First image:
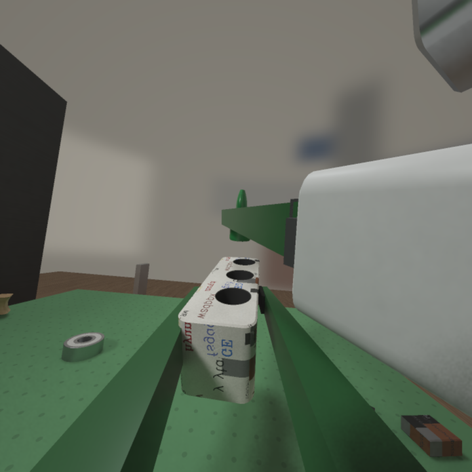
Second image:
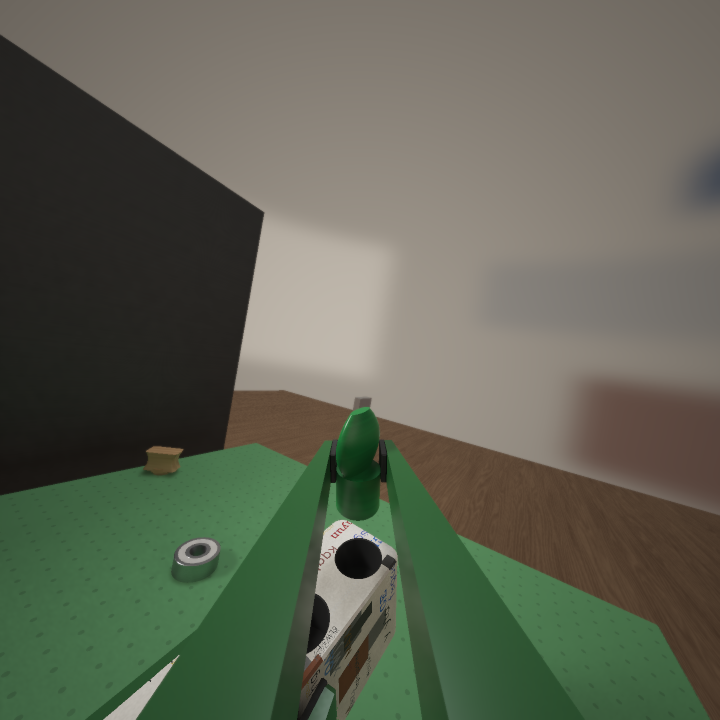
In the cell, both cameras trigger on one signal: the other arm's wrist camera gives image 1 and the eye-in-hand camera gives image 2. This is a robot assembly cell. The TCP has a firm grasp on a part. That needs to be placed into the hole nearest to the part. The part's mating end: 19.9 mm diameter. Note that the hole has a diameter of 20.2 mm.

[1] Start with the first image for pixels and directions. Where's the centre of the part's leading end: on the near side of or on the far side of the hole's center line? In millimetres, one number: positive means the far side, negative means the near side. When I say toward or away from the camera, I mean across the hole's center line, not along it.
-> +6.4
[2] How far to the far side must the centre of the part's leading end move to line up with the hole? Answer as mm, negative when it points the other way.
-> -6.4
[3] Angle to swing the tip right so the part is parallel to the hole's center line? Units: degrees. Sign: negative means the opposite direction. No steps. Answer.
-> +2
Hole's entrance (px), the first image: (244, 261)
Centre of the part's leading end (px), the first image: (239, 239)
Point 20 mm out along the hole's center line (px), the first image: (244, 240)
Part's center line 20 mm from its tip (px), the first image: (241, 218)
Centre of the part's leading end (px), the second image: (357, 505)
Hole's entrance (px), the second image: (358, 556)
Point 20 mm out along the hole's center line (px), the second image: (358, 516)
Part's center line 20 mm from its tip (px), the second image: (358, 465)
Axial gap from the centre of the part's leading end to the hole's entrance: 19.6 mm
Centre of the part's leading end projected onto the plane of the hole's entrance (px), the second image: (357, 542)
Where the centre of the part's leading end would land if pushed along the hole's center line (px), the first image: (239, 259)
